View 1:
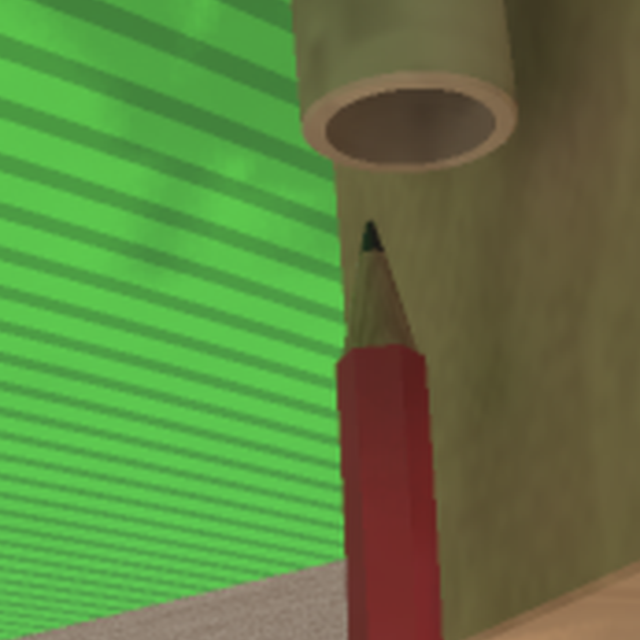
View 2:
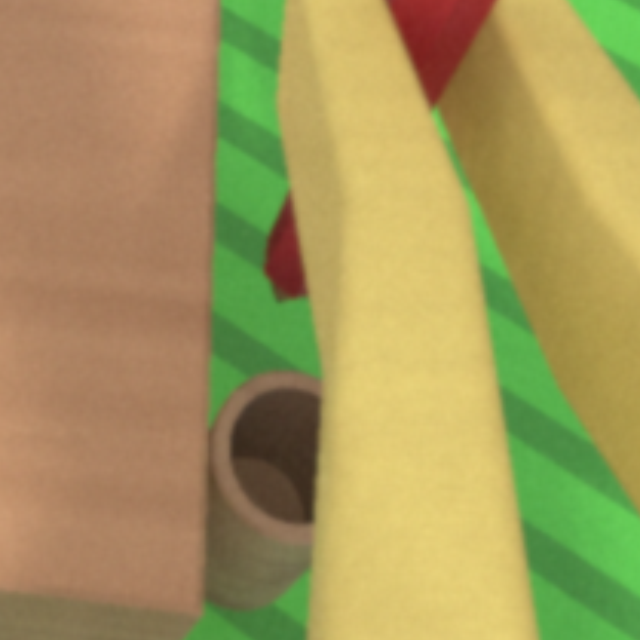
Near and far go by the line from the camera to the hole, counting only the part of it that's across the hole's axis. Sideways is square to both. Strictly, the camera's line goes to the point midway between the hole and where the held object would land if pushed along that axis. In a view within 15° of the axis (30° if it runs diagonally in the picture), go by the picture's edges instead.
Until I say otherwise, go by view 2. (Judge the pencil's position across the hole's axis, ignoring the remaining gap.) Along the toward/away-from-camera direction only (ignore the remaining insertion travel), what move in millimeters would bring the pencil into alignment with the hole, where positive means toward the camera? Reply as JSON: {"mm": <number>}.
{"mm": 11.9}
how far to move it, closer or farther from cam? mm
closer, 11.9 mm
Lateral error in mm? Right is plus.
-8.9 mm
